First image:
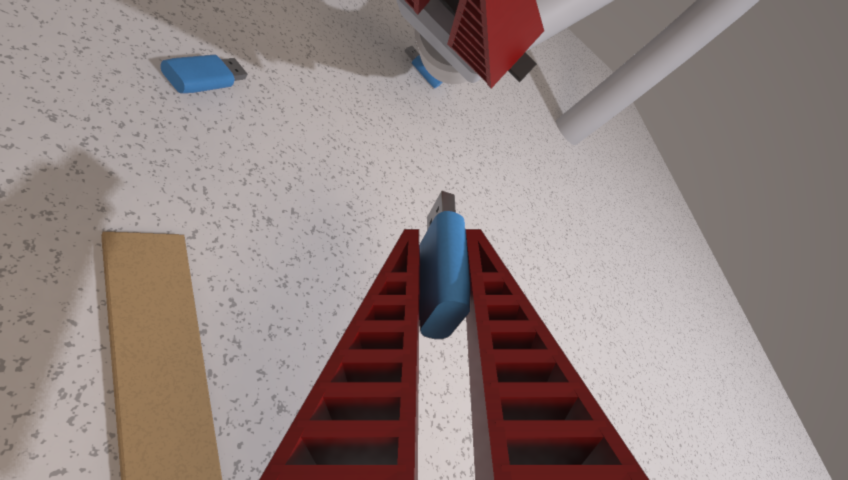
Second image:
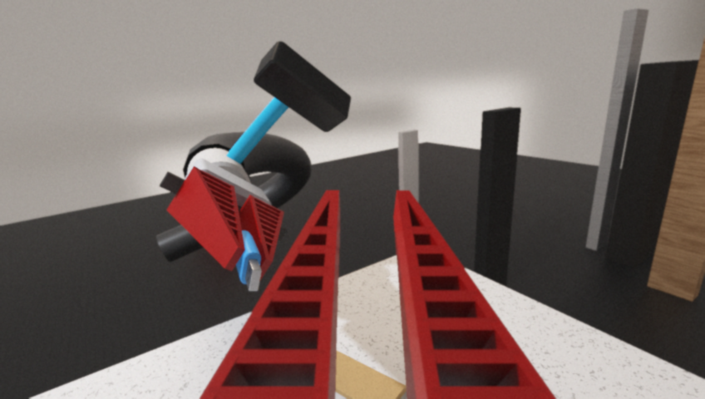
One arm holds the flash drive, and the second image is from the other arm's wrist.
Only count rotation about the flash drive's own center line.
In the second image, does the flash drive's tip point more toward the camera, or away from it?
Toward
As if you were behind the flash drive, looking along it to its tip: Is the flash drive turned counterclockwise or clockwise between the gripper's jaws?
Clockwise
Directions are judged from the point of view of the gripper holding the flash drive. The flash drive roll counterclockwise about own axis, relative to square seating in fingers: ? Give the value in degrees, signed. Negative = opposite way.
-21.9
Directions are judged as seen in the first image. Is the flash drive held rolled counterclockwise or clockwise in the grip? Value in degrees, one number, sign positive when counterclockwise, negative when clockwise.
-21.9
